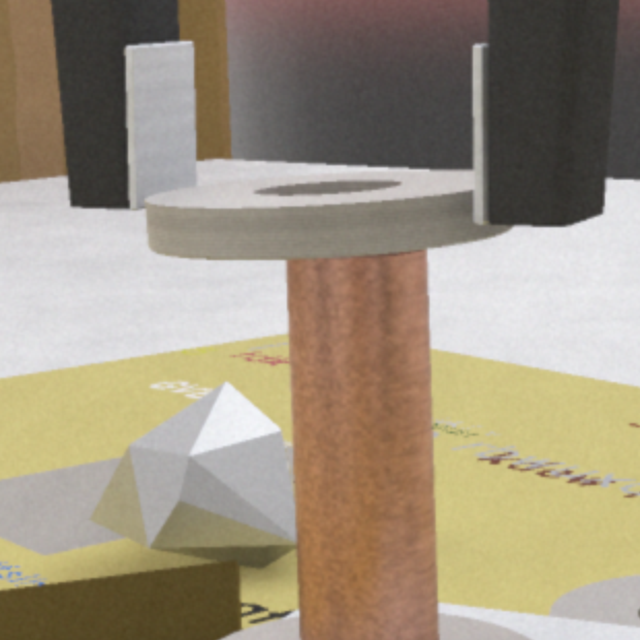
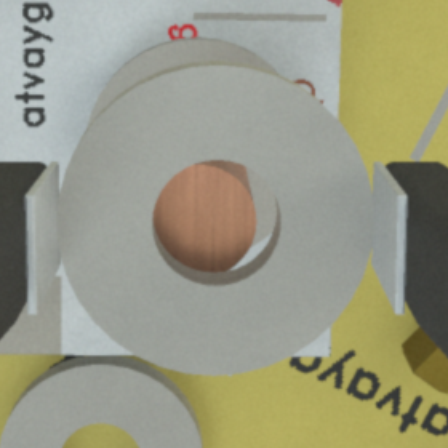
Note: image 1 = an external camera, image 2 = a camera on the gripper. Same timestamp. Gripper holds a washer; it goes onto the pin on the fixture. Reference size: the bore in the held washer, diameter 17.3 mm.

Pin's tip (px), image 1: (356, 249)
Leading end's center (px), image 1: (330, 236)
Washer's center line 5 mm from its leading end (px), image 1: (328, 193)
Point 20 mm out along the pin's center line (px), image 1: (350, 77)
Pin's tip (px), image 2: (197, 222)
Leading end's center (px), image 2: (214, 212)
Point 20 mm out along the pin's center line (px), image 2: (198, 266)
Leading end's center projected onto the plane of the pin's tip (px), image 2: (214, 209)
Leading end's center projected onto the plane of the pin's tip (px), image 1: (331, 250)

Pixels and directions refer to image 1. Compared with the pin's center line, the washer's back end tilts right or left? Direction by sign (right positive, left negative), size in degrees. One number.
-1

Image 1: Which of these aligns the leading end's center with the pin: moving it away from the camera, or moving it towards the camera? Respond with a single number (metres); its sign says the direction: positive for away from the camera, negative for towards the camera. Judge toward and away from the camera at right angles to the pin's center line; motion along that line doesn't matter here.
0.0006
